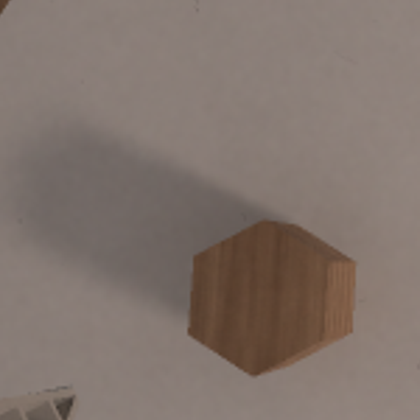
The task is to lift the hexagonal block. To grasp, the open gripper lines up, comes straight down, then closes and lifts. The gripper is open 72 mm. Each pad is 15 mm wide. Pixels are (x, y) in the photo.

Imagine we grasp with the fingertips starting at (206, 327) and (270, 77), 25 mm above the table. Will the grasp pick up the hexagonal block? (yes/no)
no
